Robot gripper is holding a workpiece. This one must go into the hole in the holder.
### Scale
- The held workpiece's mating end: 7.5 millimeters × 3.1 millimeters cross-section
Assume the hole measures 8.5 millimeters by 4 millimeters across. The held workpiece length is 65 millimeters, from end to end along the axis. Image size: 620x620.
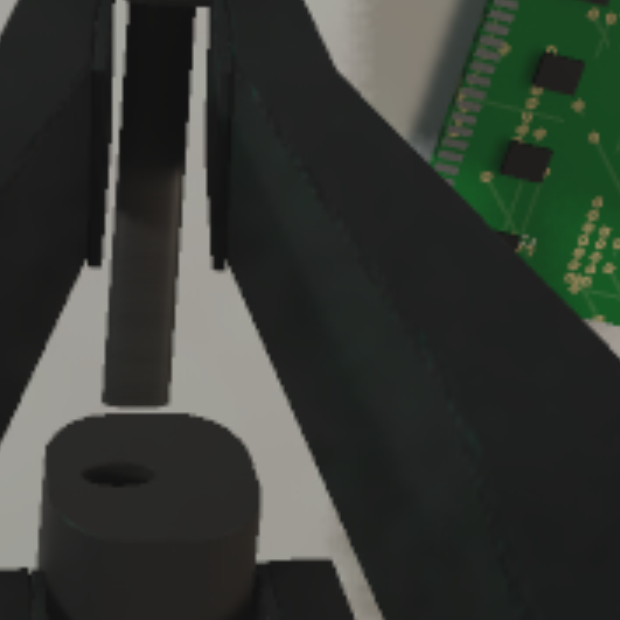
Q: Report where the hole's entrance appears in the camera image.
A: [119, 473]
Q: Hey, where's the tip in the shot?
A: [135, 402]
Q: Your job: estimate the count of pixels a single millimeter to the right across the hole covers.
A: 8.6
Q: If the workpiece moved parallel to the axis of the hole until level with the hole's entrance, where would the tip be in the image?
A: [126, 512]
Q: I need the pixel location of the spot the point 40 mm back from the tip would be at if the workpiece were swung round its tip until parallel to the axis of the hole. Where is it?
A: [164, 60]
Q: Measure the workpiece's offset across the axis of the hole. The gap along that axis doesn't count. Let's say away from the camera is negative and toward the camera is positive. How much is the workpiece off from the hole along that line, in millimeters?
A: +6.6 mm
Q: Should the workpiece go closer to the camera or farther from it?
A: Farther
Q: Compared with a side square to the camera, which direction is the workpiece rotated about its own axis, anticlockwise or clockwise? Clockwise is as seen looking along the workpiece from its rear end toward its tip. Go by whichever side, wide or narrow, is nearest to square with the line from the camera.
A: anticlockwise
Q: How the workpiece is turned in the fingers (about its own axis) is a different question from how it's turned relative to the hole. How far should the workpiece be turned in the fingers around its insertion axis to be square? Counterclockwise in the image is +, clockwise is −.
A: -8°
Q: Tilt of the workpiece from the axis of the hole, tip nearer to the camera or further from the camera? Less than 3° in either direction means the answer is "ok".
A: nearer
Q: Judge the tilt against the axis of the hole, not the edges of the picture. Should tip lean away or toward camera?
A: away
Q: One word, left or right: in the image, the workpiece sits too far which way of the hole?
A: right
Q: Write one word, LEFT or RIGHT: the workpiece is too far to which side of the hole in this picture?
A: RIGHT
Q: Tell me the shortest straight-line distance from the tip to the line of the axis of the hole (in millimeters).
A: 6.8 mm
